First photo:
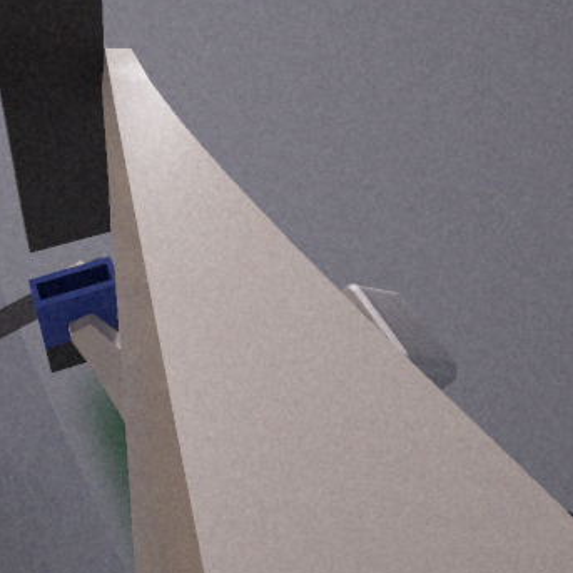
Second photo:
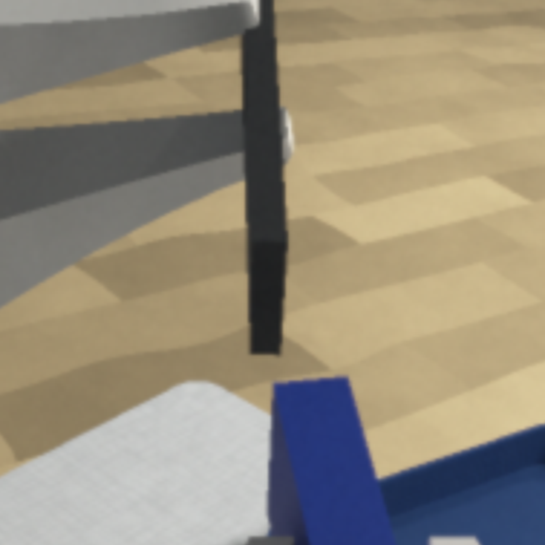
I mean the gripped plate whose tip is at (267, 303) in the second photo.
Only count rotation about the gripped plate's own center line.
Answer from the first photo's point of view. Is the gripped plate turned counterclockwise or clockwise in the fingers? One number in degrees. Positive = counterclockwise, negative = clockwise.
+16
